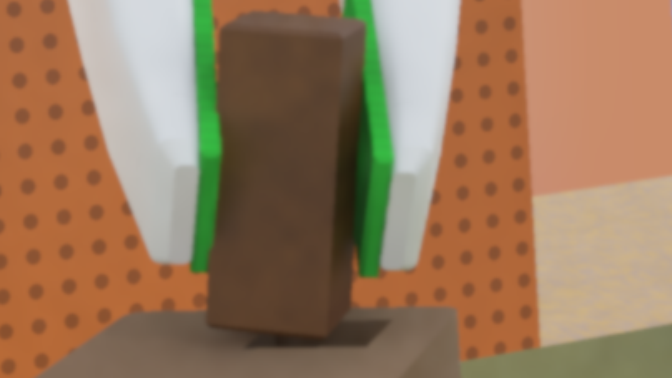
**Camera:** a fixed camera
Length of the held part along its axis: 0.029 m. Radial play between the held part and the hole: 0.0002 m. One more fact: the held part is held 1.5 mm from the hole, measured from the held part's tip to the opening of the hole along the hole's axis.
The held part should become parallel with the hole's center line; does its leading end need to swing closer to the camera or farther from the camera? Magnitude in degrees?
closer, 2°
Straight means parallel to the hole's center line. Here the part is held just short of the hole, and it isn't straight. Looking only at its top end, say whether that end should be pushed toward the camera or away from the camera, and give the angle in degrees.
Away from the camera, 2°
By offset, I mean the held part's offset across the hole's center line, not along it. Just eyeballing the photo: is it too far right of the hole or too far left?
It's too far left.
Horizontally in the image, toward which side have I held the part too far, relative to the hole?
The left.
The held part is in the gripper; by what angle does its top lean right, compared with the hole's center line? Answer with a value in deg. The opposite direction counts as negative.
7
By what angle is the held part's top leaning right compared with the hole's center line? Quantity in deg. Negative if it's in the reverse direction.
7
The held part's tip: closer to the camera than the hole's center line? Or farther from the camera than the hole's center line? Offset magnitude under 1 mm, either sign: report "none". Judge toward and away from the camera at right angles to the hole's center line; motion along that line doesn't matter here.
none
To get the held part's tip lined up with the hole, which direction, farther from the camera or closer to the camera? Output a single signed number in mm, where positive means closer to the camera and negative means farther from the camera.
-0.1
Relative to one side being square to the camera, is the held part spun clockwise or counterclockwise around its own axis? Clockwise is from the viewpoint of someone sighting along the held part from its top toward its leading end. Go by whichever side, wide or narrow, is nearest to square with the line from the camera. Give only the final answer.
clockwise
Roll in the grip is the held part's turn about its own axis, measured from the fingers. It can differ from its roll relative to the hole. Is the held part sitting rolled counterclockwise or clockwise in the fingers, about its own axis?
clockwise
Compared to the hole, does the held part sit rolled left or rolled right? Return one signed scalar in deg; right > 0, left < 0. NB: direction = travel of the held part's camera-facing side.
1
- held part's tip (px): [279, 320]
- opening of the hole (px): [319, 333]
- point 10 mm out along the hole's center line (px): [312, 230]
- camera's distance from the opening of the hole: 25.6 cm
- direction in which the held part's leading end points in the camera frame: [-0.05, 0.99, 0.16]
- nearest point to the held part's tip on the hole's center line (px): [318, 318]
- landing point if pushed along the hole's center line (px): [280, 336]
